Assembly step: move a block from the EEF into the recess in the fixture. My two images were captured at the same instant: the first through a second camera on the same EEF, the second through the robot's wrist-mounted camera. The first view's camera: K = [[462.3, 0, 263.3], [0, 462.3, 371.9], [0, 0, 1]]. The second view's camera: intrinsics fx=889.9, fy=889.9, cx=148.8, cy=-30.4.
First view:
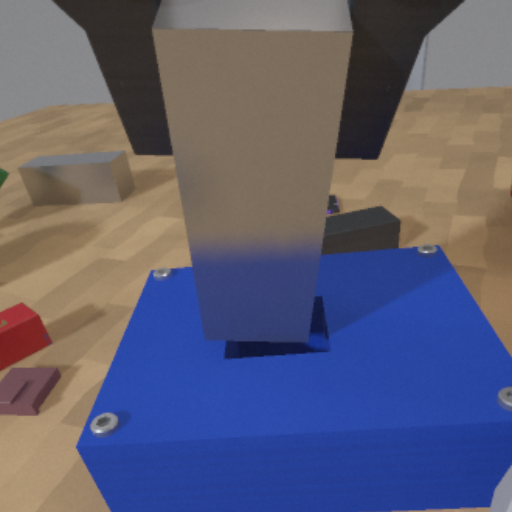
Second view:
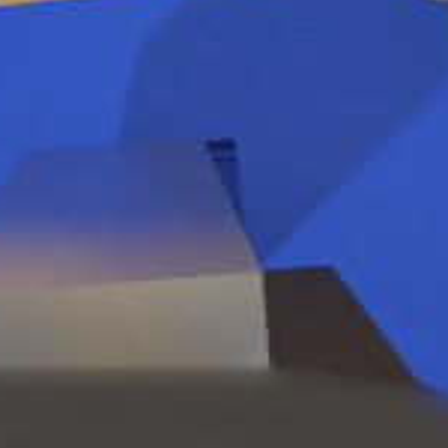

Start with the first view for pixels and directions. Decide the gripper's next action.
Tilt the block's back end 5° left and 18° away from the camera, pivoting on its tip. Move the block 4 mm right and 1 mm toward the camera. Then push it straight in.
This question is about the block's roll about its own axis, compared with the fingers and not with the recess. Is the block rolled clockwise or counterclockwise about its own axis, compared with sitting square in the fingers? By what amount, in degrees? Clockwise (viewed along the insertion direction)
0°
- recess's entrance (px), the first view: (276, 325)
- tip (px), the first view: (257, 302)
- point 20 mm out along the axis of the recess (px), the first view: (269, 260)
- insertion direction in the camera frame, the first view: [0.10, 0.76, 0.64]
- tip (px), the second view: (120, 232)
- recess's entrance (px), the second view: (156, 235)
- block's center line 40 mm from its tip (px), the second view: (110, 326)
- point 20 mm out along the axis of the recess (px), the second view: (138, 228)
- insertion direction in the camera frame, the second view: [0.13, 0.33, 0.94]
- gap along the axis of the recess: 8 mm
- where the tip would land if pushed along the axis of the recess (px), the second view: (128, 234)
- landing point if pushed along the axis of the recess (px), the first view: (260, 325)
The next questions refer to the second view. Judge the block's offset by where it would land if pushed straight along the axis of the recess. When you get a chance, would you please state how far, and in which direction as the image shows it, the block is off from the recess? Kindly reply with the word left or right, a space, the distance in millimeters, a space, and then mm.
left 5 mm
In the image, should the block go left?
No
